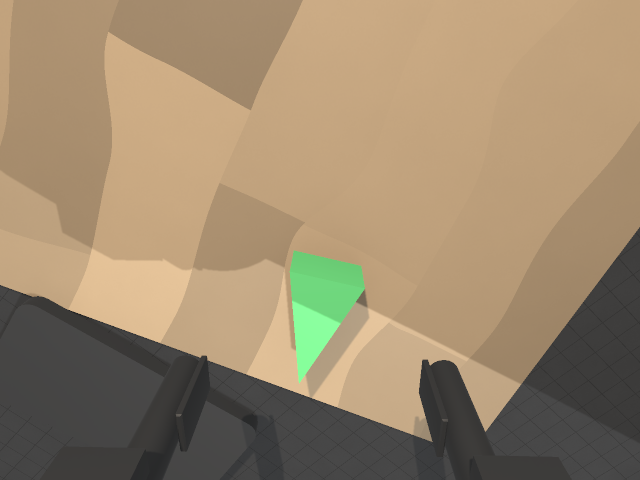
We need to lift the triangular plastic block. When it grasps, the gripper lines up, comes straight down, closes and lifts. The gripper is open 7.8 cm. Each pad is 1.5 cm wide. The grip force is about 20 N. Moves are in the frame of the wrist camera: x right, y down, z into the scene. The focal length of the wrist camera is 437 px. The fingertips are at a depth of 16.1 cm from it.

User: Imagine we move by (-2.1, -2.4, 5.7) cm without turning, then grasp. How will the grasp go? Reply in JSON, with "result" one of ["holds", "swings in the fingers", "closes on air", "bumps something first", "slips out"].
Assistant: {"result": "bumps something first"}
